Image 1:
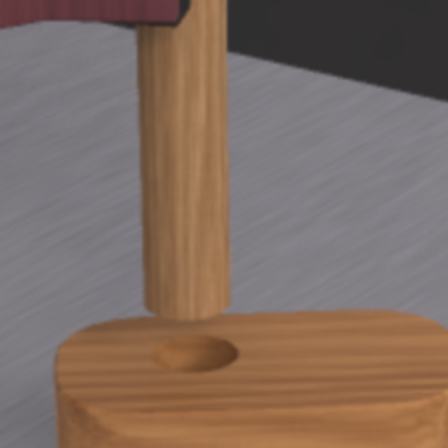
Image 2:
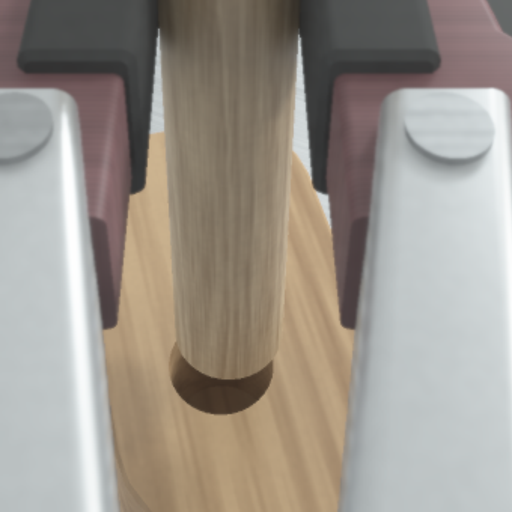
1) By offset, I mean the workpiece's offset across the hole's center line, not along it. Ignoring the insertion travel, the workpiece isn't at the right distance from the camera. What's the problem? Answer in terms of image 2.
It's too close to the camera.

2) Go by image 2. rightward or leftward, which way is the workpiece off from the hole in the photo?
rightward

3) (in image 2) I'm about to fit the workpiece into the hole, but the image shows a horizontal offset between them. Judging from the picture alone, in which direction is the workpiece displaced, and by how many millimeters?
Right, 1 mm.

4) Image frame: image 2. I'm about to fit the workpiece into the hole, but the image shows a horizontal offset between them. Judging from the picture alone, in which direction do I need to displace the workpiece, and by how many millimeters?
Left, 1 mm.
